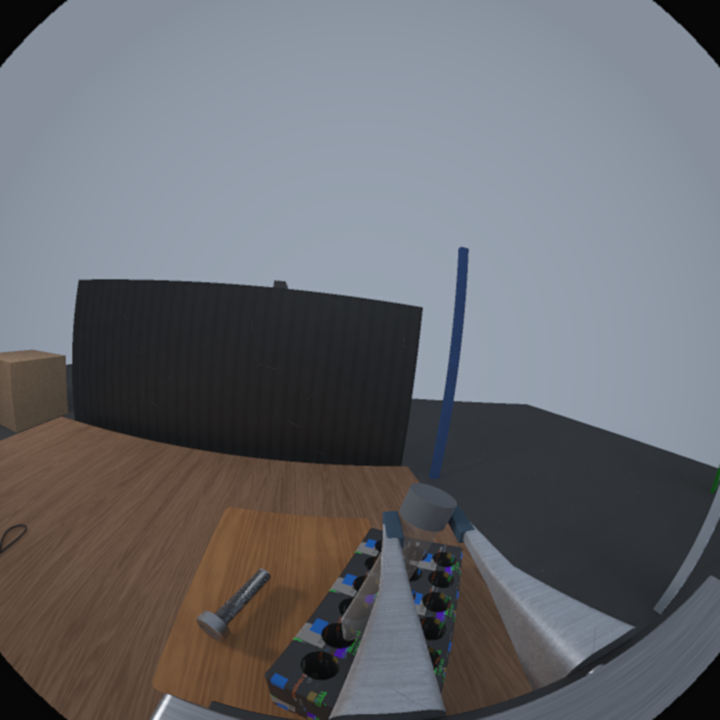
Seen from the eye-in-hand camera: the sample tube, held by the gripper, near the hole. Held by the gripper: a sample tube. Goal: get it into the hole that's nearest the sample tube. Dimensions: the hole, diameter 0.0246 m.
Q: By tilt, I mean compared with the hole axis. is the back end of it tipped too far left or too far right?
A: right
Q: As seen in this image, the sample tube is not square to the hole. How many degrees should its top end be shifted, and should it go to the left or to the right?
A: 14 degrees, to the left
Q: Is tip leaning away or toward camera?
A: toward
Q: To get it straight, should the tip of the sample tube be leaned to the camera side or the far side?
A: Lean it 5° to the far side.
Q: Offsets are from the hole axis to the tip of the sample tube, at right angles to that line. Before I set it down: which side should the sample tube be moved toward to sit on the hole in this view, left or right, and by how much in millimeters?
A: Left, 5.9 millimeters
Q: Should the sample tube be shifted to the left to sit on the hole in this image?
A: Yes
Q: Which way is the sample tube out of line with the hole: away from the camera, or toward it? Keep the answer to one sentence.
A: It is out of line toward the camera.
